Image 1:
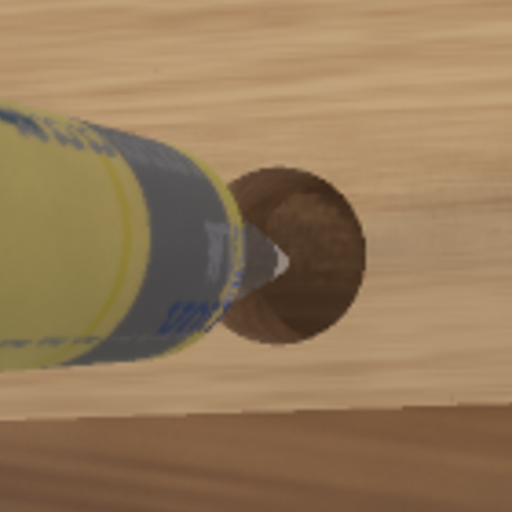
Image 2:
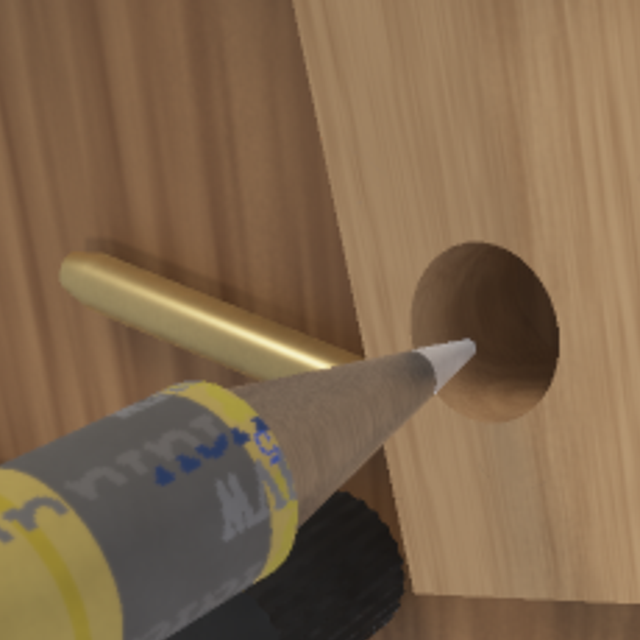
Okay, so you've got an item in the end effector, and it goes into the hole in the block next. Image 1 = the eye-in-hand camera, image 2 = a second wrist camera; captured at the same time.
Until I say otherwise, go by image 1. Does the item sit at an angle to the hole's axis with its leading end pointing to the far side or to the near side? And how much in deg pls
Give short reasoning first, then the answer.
If it were straight, the item would be seen about 16° from end-on
It's seen about 16° from end-on
Its tail end leans 16 - 16 = 0°
Answer: 0°

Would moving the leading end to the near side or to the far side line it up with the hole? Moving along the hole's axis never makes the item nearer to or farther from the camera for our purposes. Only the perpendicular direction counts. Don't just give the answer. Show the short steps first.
Image 1: leading end at [280, 262], hole at [278, 255]
Image 2: leading end at [468, 348], hole at [482, 335]
Let g be the gap along the axis, d the offset away from image 1's camera, and s the offset downward in image 1
s ≈ 0.7 mm
In image 1 it looks -0.3 mm out along the axis: 0.28 g + 0.96 d - 0.01 s = -0.3
In image 2 it looks 1.7 mm out along the axis: 0.58 g - 0.36 d + 0.73 s = 1.7
Solving: g = 1.6 mm, d = -0.8 mm
Answer: far side
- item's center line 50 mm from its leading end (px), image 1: [81, 244]
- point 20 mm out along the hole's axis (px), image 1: [214, 249]
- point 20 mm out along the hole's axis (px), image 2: [368, 397]
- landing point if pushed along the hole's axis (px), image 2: [477, 343]
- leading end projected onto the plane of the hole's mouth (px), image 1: [285, 263]
